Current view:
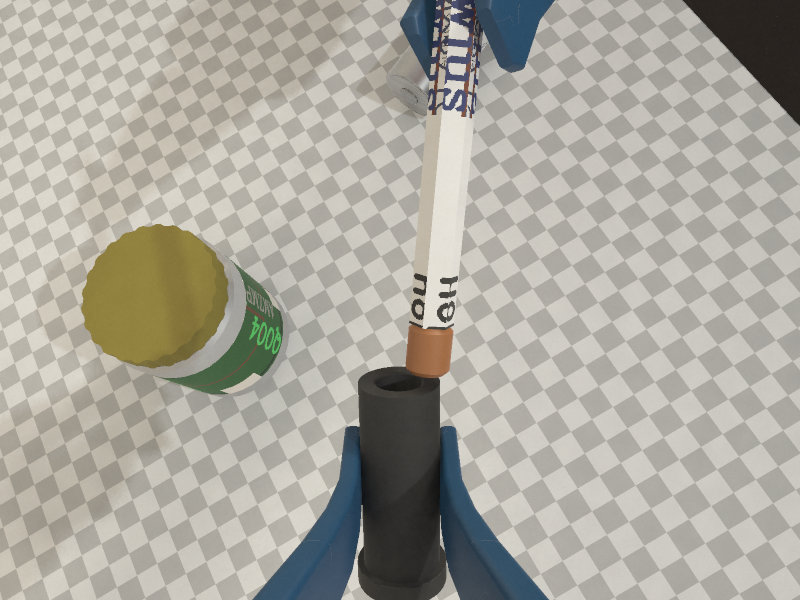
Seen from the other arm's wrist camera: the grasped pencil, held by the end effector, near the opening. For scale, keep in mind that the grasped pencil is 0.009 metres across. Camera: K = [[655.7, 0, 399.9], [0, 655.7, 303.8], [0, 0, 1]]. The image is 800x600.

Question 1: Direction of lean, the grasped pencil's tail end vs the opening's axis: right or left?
Right

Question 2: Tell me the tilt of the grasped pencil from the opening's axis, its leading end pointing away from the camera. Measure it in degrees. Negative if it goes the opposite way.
-4

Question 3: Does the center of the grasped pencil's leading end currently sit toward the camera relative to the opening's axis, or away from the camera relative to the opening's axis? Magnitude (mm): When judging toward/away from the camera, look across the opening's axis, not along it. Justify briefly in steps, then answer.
Leading end at (427, 372), opening at (398, 381)
Gap along the axis ≈ 3.2 mm
Pushed straight in, it lands at (427, 386)
Its miss has a component of 5.8 px toward the camera
Scale that way ≈ 1.89 px/mm
Offset = 5.8 / 1.89 = 3.1 mm
So: Toward, 3.1 mm

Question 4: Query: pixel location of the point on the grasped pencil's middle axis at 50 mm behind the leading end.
(450, 117)

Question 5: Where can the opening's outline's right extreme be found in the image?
(422, 381)

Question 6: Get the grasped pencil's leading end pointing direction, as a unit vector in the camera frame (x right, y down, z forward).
[-0.08, 0.97, 0.21]
